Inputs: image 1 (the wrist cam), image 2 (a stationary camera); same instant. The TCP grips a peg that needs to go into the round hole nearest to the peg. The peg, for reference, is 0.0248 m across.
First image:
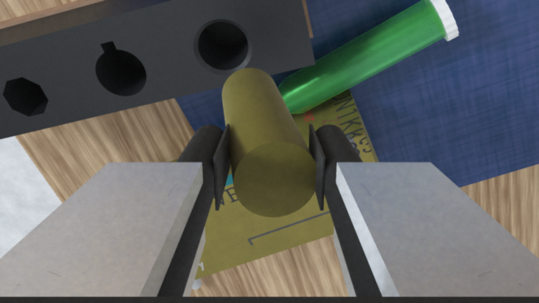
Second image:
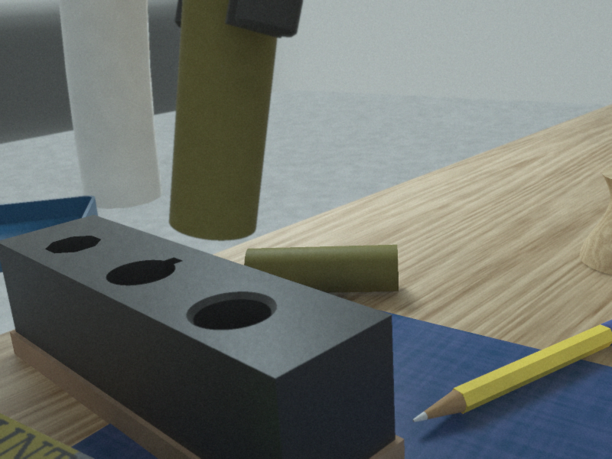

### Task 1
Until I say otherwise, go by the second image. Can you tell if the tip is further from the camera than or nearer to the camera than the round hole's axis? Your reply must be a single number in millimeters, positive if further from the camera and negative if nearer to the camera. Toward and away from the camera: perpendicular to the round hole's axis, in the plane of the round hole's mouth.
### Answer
-16.6

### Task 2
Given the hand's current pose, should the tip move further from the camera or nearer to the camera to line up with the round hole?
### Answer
further

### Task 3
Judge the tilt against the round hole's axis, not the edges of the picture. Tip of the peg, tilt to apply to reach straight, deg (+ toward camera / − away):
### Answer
4°

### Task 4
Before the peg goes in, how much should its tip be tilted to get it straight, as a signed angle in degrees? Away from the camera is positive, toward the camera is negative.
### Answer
-4°

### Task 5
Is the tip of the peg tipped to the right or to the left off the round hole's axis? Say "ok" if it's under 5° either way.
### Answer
left

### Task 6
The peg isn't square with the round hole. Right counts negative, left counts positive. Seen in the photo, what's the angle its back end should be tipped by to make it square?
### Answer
11°
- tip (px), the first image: [249, 95]
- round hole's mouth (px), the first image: [222, 48]
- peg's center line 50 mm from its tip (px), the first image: [263, 139]
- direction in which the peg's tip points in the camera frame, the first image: [-0.13, -0.42, 0.90]
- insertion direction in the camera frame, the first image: [0.00, -0.55, 0.83]
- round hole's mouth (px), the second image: [231, 309]
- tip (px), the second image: [212, 223]
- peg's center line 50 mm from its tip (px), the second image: [228, 44]
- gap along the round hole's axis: 34.6 mm
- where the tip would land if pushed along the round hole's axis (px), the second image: [225, 333]
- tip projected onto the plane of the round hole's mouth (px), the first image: [252, 64]

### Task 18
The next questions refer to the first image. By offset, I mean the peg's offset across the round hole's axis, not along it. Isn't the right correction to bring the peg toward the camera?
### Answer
Yes

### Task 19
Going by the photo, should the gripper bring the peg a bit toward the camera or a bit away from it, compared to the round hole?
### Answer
A bit toward the camera, 5.9 mm.
